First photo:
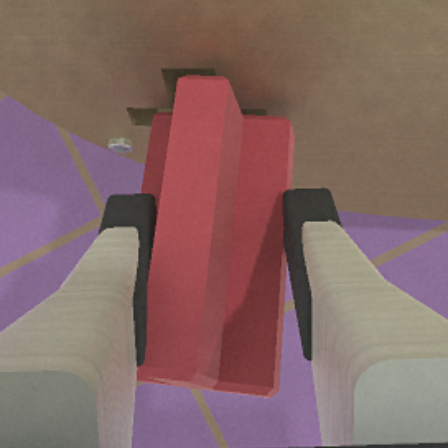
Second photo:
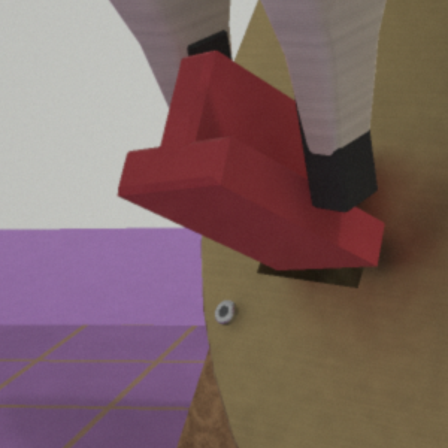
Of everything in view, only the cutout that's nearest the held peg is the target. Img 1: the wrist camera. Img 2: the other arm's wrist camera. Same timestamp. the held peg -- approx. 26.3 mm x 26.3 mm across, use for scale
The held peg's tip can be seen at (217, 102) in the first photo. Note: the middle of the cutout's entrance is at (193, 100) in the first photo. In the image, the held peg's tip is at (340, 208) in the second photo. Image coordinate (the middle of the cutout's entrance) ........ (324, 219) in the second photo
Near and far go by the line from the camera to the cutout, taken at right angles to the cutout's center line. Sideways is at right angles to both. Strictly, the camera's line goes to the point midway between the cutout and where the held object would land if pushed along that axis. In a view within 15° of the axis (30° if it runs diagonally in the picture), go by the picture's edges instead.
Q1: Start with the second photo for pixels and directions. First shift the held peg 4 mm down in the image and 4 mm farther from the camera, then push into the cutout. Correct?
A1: Not yet. Swing the held peg's back end 3.0° up in the image and 3.8° closer to the camera, pivoting on its leading end. Twist it 6.9° clockwise, as seen from its back end. Then make that move, and push it straight in.
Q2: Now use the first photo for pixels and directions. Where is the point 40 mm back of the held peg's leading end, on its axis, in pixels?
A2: (189, 342)
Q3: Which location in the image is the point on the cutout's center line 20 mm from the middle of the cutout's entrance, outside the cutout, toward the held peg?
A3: (188, 207)
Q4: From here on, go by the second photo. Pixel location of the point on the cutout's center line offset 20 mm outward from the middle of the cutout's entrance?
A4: (266, 182)
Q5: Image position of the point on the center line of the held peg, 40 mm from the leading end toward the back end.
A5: (202, 131)
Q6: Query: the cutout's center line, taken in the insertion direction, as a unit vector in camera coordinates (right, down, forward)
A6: [0.53, 0.37, 0.77]
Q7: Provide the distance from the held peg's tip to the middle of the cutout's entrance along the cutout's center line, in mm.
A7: 1 mm
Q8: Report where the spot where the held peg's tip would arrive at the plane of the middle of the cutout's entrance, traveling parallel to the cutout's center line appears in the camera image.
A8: (344, 211)
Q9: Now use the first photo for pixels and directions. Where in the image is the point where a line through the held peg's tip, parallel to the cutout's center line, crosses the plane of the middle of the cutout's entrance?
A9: (217, 95)
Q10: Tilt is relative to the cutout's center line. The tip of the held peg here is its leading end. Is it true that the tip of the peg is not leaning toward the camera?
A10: No
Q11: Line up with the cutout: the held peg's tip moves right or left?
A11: left
